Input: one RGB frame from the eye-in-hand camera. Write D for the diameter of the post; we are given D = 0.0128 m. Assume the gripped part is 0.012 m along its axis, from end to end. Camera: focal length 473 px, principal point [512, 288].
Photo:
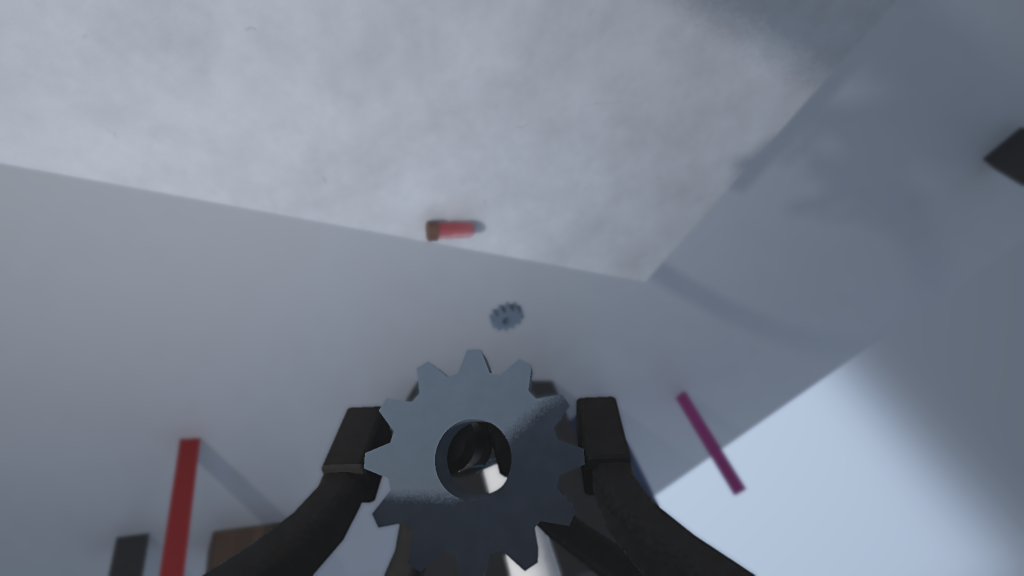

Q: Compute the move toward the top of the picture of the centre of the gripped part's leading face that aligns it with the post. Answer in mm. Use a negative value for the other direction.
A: 2.9
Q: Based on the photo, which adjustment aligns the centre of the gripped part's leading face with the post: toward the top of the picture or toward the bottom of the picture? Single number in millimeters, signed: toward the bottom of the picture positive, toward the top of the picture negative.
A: -2.9
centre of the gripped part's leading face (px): [480, 457]
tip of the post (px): [444, 442]
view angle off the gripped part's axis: 7°
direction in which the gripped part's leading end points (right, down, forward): [0.06, 0.31, 0.95]
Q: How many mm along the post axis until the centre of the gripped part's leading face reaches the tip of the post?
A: Unclear from nearly end-on: roughly 0 to 6 mm. A side view would help.
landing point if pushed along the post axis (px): [481, 457]
